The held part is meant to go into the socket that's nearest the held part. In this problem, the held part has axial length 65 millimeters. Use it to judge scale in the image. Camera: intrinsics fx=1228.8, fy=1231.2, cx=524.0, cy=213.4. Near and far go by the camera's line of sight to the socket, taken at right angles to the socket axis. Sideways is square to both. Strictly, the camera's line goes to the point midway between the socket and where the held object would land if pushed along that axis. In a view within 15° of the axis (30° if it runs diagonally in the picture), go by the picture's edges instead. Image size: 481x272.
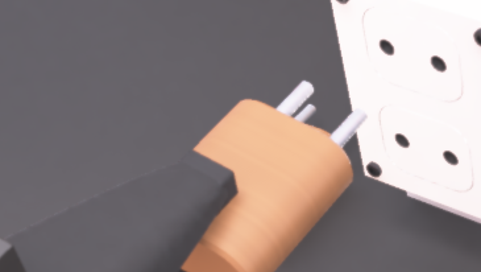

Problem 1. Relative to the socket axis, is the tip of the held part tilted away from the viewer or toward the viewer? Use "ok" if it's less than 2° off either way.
toward

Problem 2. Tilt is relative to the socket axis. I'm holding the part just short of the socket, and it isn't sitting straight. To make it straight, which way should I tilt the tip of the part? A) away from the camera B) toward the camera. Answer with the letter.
A

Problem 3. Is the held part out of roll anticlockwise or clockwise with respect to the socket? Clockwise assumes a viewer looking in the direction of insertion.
clockwise

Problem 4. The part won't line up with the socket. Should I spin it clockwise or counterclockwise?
Spin it 11° counterclockwise.

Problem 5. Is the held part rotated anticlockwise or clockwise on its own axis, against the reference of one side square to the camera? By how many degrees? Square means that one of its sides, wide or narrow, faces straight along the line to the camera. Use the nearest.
30° anticlockwise

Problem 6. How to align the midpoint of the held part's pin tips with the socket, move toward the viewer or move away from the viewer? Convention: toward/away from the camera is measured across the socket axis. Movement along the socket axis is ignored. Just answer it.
toward

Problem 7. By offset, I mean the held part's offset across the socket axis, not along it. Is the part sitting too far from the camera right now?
Yes

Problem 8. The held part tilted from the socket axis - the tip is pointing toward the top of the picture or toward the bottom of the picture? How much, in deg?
4° up
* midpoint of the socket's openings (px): [412, 55]
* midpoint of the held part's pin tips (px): [335, 99]
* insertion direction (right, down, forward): [0.51, -0.61, 0.61]
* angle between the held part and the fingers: 0°
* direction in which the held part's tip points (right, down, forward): [0.50, -0.68, 0.53]
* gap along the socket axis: 28.8 mm
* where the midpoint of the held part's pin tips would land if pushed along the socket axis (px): [392, 46]
